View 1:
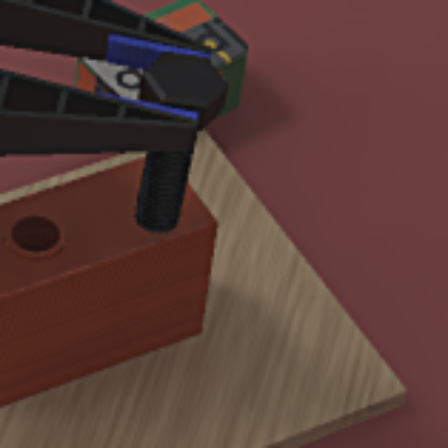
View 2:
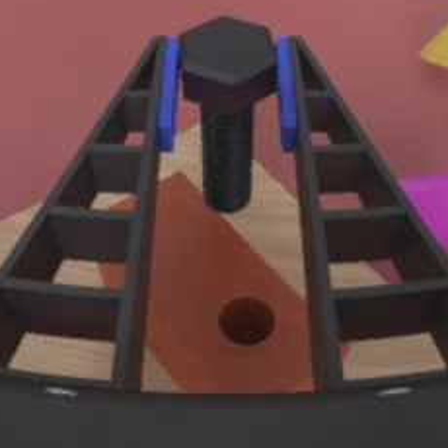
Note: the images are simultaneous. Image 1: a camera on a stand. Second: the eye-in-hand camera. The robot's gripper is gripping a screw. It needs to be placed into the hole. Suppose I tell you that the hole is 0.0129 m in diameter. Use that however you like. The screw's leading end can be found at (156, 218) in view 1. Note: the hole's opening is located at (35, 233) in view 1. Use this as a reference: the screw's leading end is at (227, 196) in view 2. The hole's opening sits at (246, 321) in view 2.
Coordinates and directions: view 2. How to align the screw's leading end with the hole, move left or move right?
right
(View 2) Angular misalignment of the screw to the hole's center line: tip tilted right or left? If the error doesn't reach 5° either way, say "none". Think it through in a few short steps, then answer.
Tip at (227, 196)
50 mm back along its center line: (227, 44)
If it were straight, that would be at (232, 54)
The difference has a component of 6.5 px left
At about 5.13 px/mm, that's 6.5 / 5.13 = 1.3 mm
Its tail end leans asin(1.3 / 50) = 1° that way, so its tip points right
Final answer: none
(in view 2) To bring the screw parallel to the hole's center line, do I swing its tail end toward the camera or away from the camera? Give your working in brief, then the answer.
Tip at (227, 196)
50 mm back along its center line: (227, 44)
If it were straight, that would be at (232, 54)
The difference has a component of 9.5 px away from the camera
At about 3.5 px/mm, that's 9.5 / 3.5 = 2.7 mm
Its tail end leans asin(2.7 / 50) = 3° that way, so its tip points toward the camera
Final answer: toward
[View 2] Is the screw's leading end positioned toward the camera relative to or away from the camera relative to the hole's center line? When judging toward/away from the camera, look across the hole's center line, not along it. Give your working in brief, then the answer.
View 2: tip at (227, 196), hole at (246, 321)
View 1: tip at (156, 218), hole at (35, 233)
Let g be the gap along the axis, d the offset away from view 2's camera, and s the offset to the right in view 2
s ≈ -6.7 mm
In view 2 it looks 30.8 mm out along the axis: 0.39 g + 0.92 d + 0.05 s = 30.8
In view 1 it looks 6.3 mm out along the axis: 0.68 g - 0.14 d - 0.72 s = 6.3
Solving: g = 8.4 mm, d = 30.3 mm
Final answer: away
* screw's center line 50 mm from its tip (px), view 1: (185, 76)
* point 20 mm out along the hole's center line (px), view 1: (39, 180)
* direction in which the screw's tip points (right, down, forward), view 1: [-0.13, 0.74, 0.66]
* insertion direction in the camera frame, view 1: [-0.07, 0.74, 0.67]
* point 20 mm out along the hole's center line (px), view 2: (251, 285)
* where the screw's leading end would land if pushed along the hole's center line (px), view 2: (226, 214)
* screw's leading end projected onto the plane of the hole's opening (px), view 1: (153, 240)
